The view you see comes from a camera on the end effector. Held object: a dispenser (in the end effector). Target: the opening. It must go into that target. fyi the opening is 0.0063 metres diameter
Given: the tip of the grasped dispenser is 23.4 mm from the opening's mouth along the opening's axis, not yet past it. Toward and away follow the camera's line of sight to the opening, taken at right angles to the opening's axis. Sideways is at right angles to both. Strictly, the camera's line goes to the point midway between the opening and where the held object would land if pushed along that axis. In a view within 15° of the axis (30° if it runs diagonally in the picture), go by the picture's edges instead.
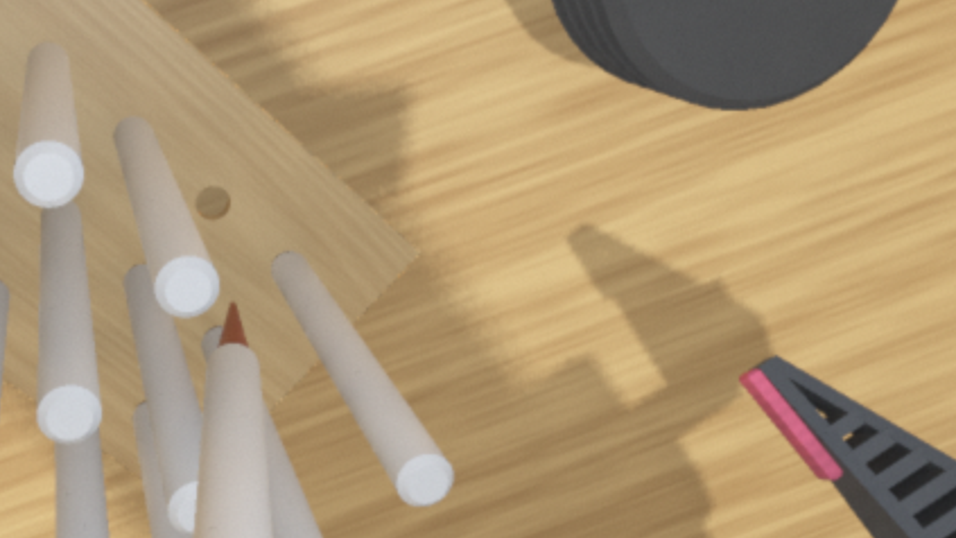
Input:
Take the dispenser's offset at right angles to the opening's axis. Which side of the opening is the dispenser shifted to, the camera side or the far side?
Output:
The far side, 8.9 mm.
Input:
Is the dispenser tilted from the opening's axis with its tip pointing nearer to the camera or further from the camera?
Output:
Further
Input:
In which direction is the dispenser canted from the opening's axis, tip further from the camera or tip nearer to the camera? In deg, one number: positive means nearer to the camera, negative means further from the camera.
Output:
-10.3
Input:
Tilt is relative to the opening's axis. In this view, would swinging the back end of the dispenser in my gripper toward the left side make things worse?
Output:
Yes
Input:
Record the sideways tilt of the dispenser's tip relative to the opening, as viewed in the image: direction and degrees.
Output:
Right, 5.8°
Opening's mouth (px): (213, 203)
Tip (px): (233, 304)
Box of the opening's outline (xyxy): [195, 185, 230, 220]
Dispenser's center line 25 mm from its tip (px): (233, 352)
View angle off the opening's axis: 18.3°
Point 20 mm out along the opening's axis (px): (231, 238)
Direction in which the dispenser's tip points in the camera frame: [0.00, -0.16, 0.99]
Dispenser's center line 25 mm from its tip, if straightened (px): (263, 372)
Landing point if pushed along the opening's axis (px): (211, 256)
